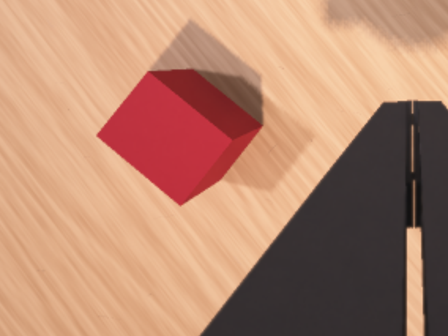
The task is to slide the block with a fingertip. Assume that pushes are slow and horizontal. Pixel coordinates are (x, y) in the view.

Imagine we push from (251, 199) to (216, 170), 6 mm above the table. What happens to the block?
It slides, and turns clockwise by about 15° (seen from above).
